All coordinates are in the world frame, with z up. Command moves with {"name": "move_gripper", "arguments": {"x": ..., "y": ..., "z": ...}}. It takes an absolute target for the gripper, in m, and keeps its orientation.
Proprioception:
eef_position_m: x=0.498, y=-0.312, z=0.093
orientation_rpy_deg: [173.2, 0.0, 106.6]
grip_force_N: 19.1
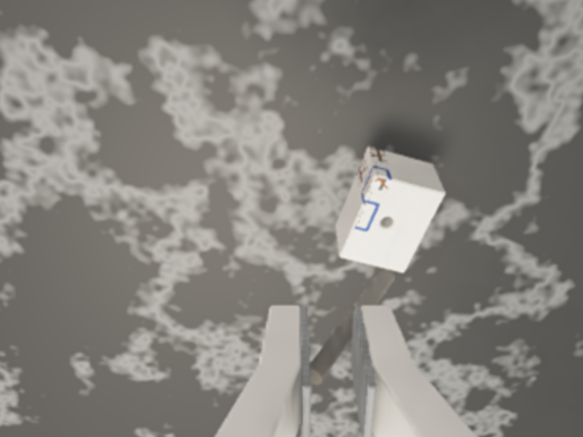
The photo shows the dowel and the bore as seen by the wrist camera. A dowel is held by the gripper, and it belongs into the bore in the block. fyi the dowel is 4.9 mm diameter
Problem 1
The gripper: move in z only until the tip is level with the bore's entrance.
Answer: {"name": "move_gripper", "arguments": {"x": 0.498, "y": -0.312, "z": 0.047}}
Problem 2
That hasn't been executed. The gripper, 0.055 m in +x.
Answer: {"name": "move_gripper", "arguments": {"x": 0.553, "y": -0.312, "z": 0.093}}
